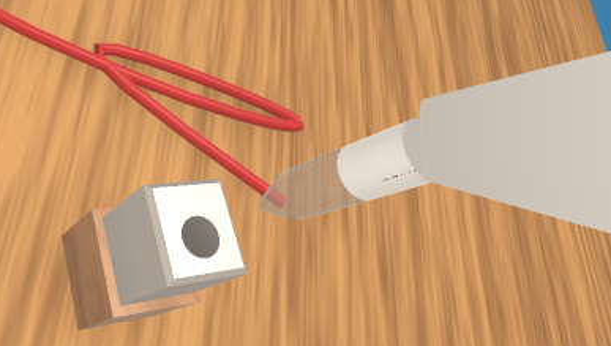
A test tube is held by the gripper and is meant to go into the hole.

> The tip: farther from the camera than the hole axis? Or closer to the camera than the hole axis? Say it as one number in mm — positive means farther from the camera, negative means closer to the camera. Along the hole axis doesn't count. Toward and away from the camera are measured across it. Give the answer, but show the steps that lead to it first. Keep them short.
Tip at (263, 205), hole at (200, 236)
Gap along the axis ≈ 25.6 mm
Pushed straight in, it lands at (201, 236)
Its miss has a component of 0.6 px farther from the camera
Scale that way ≈ 3.31 px/mm
Offset = 0.6 / 3.31 = 0.2 mm
Answer: +0.2
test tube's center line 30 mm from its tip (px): (383, 163)
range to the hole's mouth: 14.2 cm
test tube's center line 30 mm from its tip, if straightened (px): (374, 148)
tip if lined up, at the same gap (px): (263, 205)
